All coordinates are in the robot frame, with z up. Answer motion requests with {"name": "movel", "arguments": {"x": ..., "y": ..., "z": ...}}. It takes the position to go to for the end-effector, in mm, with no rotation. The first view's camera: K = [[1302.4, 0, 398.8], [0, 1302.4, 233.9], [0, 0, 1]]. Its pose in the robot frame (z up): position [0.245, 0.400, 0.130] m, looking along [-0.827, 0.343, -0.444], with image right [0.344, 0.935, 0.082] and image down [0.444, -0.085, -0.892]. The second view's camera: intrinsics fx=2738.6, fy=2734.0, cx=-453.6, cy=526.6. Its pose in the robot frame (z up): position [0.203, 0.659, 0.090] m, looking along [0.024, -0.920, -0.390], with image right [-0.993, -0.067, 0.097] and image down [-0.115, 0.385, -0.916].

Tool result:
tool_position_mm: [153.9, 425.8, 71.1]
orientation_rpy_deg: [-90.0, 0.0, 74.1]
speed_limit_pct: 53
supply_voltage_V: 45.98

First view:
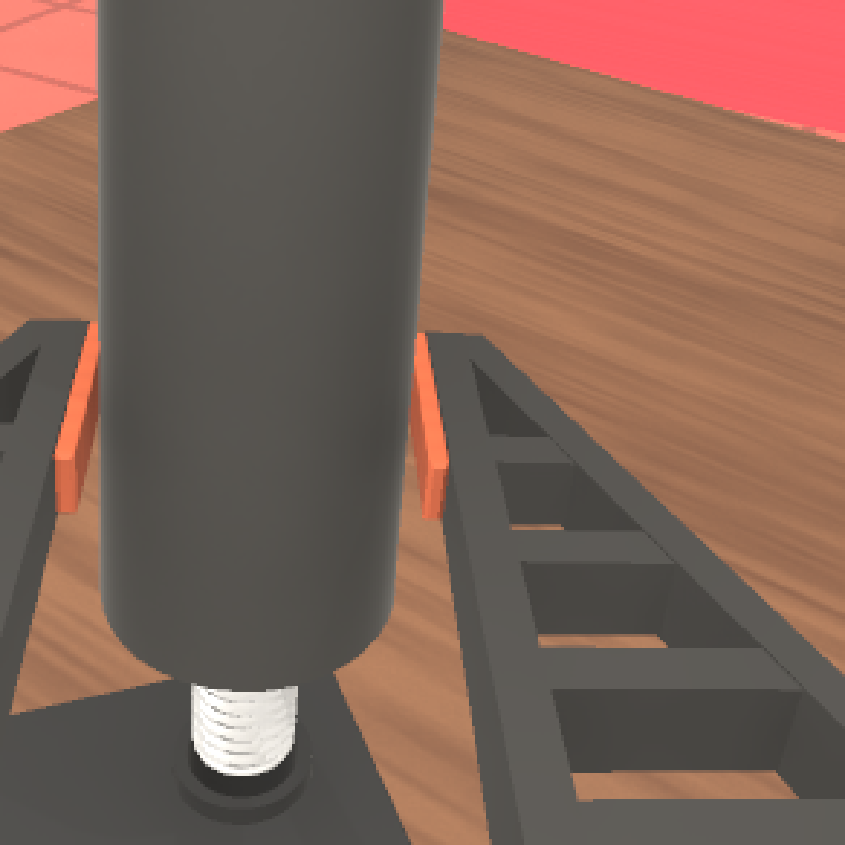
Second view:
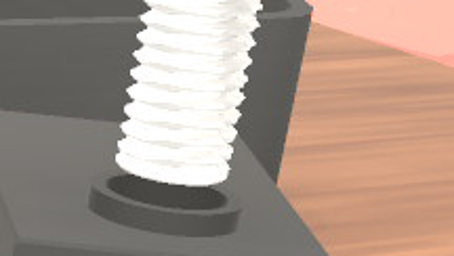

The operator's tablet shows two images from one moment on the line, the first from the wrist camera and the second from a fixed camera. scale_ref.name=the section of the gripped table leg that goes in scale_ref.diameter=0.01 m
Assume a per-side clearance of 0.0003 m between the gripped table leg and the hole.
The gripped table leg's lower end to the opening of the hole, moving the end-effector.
{"name": "movel", "arguments": {"x": 153.9, "y": 425.8, "z": 69.2}}
